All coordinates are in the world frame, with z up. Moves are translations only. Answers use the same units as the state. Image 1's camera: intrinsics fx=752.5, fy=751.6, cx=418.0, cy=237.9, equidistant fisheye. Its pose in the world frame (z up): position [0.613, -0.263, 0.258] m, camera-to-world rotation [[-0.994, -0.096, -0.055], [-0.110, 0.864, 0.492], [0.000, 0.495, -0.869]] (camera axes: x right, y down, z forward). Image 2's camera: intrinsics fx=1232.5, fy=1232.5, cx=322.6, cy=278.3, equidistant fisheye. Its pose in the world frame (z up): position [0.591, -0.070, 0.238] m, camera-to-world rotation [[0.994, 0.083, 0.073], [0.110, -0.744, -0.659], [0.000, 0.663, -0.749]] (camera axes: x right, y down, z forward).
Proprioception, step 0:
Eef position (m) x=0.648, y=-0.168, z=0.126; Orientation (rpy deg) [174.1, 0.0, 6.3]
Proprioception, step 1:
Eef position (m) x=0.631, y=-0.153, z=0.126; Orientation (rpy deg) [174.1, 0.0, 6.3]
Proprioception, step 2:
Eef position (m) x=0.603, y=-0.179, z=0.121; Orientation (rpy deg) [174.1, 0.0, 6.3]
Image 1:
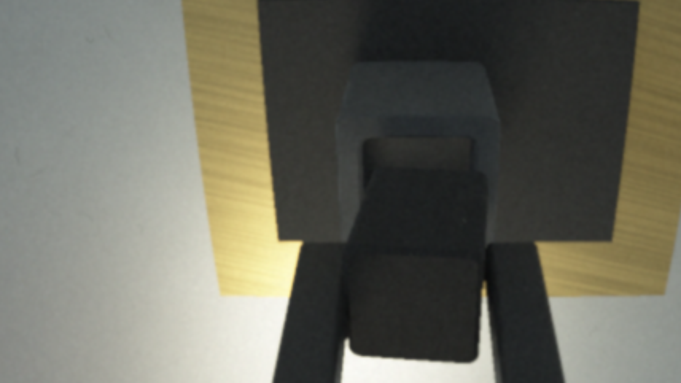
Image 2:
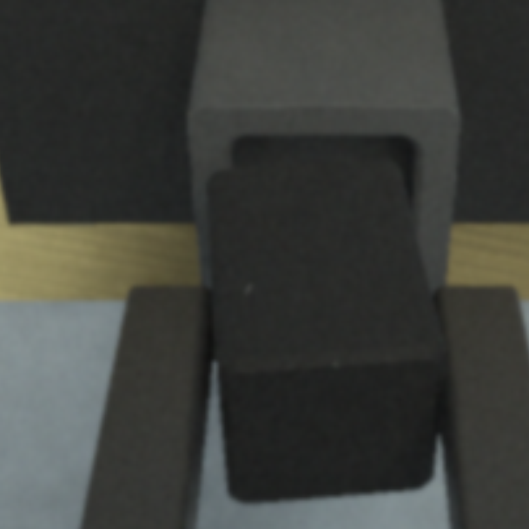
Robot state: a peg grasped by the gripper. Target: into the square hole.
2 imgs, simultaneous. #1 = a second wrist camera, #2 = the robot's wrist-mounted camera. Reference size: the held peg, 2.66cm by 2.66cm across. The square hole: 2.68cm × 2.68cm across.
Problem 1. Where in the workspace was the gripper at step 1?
x=0.631, y=-0.153, z=0.126

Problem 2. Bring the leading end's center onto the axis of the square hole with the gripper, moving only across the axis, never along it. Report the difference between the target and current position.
x=0.003, y=-0.003, z=0.000

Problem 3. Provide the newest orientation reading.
[174.1, 0.0, 6.3]
